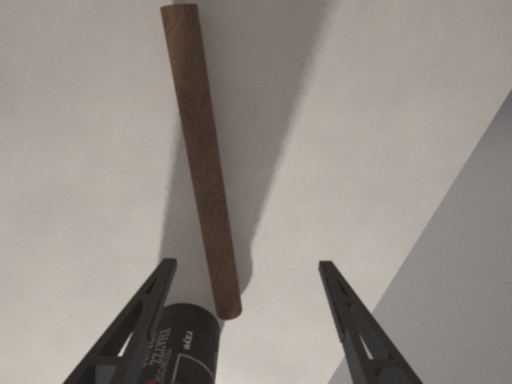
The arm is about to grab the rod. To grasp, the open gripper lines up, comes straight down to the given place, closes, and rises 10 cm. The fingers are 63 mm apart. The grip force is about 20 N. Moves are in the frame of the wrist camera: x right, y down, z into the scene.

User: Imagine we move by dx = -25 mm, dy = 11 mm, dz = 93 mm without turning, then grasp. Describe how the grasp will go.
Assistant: It slips out of the fingers as they lift.

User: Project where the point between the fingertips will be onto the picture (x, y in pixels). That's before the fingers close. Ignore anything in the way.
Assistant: (215, 251)

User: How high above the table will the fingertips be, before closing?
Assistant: 19 mm
